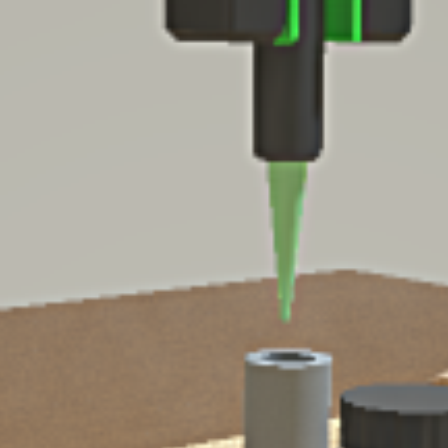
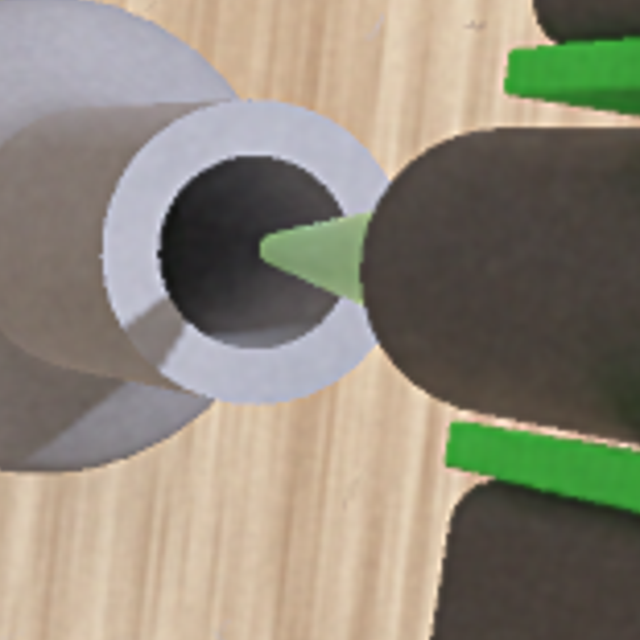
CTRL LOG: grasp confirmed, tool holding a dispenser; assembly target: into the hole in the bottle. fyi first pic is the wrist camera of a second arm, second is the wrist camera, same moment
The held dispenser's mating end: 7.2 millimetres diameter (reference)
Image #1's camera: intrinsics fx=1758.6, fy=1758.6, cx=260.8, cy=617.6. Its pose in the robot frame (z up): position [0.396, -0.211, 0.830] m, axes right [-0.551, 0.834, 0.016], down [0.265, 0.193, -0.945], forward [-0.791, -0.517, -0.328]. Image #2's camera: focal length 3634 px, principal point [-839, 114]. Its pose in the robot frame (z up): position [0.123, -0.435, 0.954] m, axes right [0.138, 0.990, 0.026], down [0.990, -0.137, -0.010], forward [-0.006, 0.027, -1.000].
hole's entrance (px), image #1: [288, 357]
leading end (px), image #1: [284, 320]
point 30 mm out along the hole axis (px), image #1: [291, 183]
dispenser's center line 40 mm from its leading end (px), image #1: [288, 82]
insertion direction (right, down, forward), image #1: [-0.02, 0.94, 0.33]
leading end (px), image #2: [273, 249]
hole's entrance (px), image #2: [254, 252]
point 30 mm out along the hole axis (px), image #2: [486, 271]
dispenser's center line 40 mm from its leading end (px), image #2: [624, 283]
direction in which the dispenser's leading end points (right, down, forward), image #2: [-0.02, 0.00, 1.00]
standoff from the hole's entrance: 6.5 mm
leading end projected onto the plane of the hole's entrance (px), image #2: [231, 245]
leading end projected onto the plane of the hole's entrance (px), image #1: [284, 356]

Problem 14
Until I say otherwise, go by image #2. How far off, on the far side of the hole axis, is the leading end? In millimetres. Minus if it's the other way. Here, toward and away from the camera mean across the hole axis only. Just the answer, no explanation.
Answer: -1.2

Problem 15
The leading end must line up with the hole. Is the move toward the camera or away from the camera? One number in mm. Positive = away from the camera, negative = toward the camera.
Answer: 1.2

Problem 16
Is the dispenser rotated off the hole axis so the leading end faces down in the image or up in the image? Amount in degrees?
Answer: up, 0.3°

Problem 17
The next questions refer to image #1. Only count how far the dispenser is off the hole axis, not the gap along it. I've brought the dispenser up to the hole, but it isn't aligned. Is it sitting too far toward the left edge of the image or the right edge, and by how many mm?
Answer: The left edge, 0.7 mm

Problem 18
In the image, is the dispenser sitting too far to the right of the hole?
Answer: No

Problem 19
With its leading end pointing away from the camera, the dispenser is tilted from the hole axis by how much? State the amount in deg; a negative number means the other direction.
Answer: 0.2

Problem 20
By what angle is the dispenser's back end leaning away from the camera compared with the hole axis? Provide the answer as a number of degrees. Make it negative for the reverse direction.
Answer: -0.2
